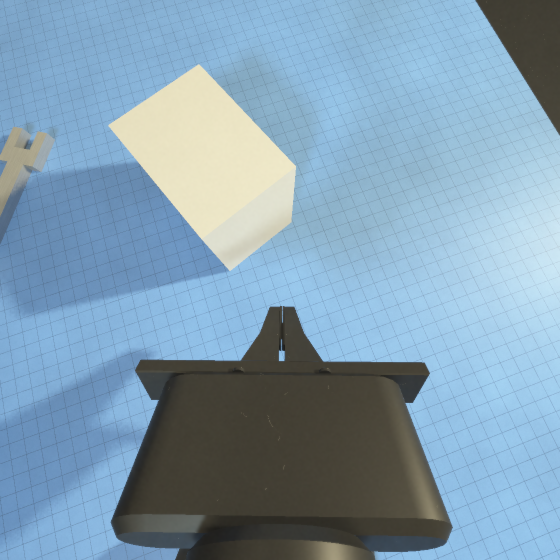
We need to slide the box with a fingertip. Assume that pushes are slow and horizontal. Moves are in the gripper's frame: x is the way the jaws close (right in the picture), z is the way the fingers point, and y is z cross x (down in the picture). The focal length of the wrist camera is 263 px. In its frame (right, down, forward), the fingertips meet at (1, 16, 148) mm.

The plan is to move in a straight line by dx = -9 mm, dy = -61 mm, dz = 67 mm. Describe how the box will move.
It slides, and turns counterclockwise by about 25° (seen from above).

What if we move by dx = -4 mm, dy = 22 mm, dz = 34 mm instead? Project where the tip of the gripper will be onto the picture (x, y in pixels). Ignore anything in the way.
(277, 299)

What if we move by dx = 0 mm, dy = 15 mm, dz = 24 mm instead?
(282, 301)

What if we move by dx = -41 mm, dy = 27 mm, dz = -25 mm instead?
(207, 374)

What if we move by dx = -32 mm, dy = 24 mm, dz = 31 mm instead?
(237, 303)

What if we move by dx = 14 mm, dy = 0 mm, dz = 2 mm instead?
(306, 305)

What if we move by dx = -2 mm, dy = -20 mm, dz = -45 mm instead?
(277, 351)

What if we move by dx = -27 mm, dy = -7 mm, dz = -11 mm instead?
(230, 313)

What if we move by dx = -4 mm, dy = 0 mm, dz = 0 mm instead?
(274, 308)
